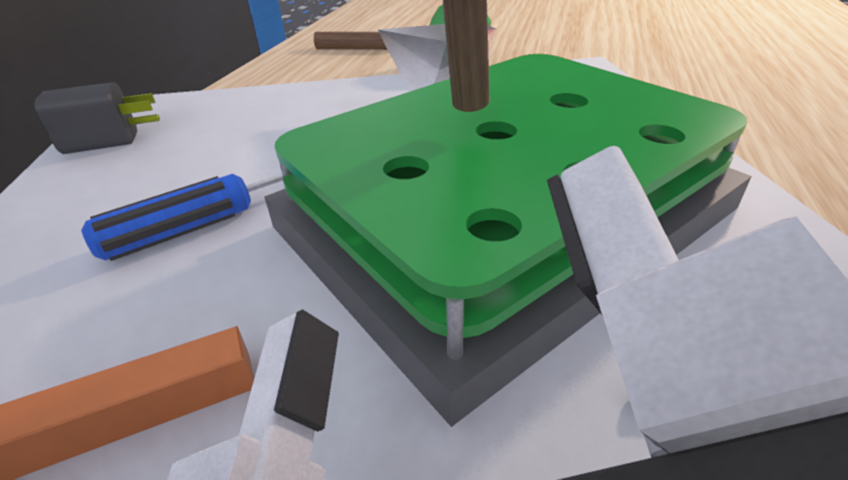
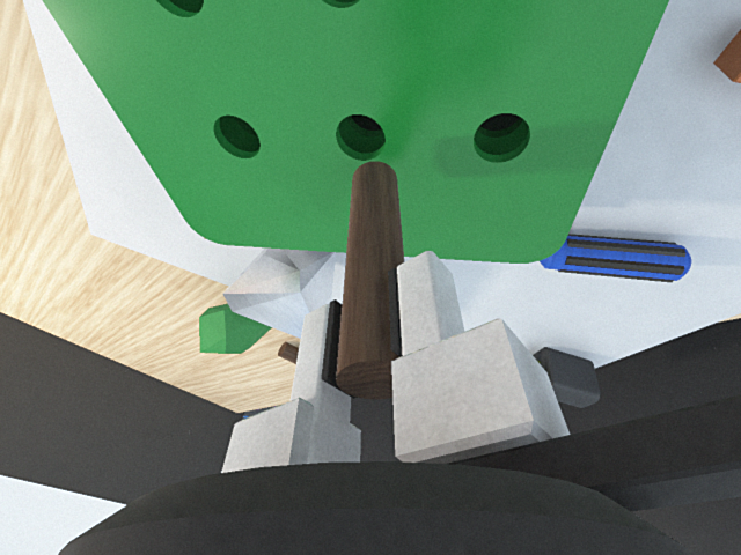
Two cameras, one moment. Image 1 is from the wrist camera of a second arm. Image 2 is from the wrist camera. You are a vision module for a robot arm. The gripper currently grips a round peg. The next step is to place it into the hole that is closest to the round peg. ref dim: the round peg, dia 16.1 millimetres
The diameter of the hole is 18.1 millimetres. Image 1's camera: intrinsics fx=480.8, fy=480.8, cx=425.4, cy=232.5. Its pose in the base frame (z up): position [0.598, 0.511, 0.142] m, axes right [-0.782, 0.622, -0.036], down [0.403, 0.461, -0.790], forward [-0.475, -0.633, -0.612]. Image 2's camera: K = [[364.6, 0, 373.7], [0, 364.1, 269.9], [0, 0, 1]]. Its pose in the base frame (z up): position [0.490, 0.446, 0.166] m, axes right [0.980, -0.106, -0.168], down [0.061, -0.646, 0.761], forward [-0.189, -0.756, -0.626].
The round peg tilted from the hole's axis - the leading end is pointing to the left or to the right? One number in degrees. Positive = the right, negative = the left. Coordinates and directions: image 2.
-8
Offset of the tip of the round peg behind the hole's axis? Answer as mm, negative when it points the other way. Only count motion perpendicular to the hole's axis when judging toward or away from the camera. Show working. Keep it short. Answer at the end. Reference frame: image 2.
Image 2: leading end at (374, 181), hole at (360, 138)
Image 1: leading end at (470, 101), hole at (496, 130)
Let g be the gap along the axis, d the offset away from image 2's camera, and s the offset to the right in image 2
s ≈ 9.5 mm
In image 2 it looks 11.6 mm out along the axis: 0.54 g + 0.84 d - 0.05 s = 11.6
In image 1 it looks 11.8 mm out along the axis: 0.9 g + 0.39 d - 0.18 s = 11.8
Solving: g = 12.2 mm, d = 6.5 mm
So: +6.5
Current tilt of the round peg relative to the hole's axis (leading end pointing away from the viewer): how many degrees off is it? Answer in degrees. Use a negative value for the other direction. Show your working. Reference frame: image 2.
Leading end at (374, 181)
50 mm back along its center line: (375, 284)
If it were straight, that would be at (343, 295)
The difference has a component of 16.1 px toward the viewer
At about 2.22 px/mm, that's 16.1 / 2.22 = 7.3 mm
Its tail end leans asin(7.3 / 50) = 8° that way, so its leading end points away from the viewer
So: +8
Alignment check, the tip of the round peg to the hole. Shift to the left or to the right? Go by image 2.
Left
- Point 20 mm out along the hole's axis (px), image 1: (498, 85)
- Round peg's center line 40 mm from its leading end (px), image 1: (465, 5)
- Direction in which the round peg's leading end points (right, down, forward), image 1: [0.12, 0.66, 0.74]
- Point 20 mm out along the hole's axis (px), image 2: (348, 171)
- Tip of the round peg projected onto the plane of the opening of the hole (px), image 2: (380, 162)
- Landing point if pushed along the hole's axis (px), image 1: (470, 127)
